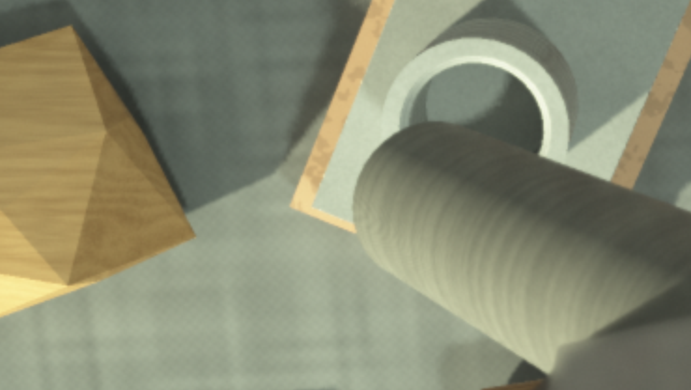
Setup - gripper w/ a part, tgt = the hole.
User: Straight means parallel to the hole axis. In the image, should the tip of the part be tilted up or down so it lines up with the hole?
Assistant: up

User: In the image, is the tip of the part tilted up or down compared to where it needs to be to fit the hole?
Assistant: down

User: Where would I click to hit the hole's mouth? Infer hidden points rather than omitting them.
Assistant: [475, 130]

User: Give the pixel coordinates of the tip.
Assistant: [430, 201]

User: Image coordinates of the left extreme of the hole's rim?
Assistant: [407, 130]

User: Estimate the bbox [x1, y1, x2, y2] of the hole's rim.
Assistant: [407, 63, 543, 195]

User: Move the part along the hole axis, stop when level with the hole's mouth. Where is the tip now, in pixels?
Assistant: [475, 129]

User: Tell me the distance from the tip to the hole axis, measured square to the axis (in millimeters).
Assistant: 0.1 mm
